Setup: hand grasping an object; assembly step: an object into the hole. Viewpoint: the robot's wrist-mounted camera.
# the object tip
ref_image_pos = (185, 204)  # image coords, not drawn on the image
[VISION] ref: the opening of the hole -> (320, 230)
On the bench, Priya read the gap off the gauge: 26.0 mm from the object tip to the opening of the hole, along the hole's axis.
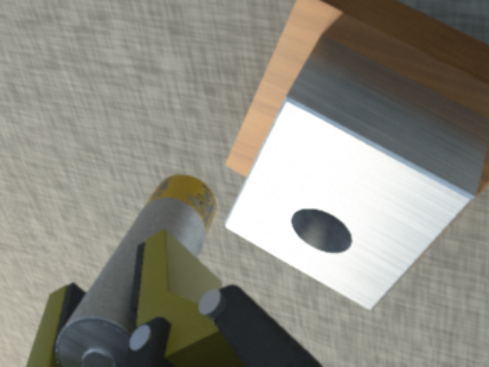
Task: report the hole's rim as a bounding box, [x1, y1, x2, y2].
[290, 207, 352, 253]
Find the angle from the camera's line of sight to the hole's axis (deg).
53
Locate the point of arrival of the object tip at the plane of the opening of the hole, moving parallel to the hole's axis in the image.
(224, 142)
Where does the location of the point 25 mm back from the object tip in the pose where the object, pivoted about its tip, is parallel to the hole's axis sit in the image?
(139, 276)
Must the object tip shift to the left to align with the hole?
no
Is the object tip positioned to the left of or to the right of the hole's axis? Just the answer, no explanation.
left
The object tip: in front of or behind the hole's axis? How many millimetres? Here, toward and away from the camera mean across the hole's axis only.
15 mm in front
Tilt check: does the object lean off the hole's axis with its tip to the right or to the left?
left
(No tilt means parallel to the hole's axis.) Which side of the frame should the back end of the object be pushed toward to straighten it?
Left
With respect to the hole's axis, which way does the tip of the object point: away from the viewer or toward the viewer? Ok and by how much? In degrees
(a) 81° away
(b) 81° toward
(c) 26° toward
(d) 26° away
d
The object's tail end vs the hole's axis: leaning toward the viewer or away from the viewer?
toward
